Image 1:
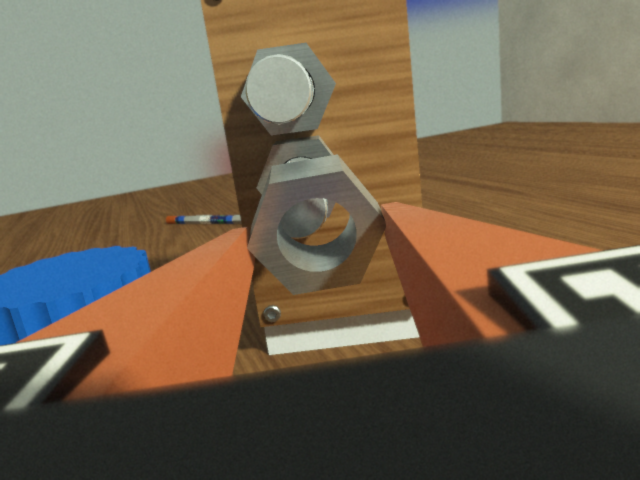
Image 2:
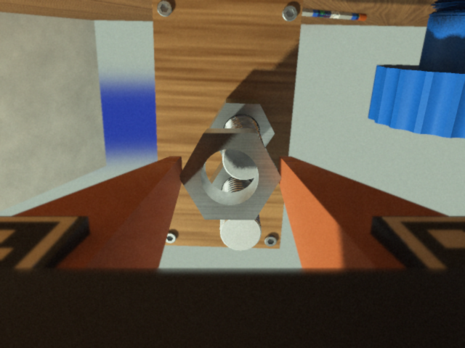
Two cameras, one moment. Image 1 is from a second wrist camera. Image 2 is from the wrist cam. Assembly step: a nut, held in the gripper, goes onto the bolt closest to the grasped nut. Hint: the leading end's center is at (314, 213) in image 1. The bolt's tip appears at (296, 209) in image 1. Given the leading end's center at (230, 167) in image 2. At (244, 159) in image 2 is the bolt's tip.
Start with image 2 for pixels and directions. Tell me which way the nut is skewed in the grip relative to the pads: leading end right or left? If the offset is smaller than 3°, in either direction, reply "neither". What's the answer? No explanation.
neither
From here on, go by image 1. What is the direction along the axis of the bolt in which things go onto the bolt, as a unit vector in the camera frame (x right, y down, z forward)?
[0.00, -0.28, 0.96]
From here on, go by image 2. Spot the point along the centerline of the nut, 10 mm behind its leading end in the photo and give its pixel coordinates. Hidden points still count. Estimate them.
(230, 174)
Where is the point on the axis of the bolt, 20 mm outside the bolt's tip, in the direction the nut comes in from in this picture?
(247, 180)
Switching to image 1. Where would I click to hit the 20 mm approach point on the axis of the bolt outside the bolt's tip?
(291, 231)
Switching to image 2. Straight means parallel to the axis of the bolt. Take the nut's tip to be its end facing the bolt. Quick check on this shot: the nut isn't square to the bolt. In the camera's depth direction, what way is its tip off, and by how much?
Away from the camera, 7°
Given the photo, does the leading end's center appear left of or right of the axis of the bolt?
left
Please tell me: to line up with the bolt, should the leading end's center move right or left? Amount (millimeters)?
right, 4.7 mm
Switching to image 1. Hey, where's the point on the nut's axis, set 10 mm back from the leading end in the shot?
(316, 229)
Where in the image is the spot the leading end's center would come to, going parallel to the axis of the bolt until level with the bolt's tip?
(314, 205)
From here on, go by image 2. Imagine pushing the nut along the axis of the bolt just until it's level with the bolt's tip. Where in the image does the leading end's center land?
(230, 160)
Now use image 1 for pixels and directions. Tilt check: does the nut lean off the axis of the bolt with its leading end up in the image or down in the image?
up
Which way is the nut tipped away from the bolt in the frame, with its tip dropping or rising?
rising
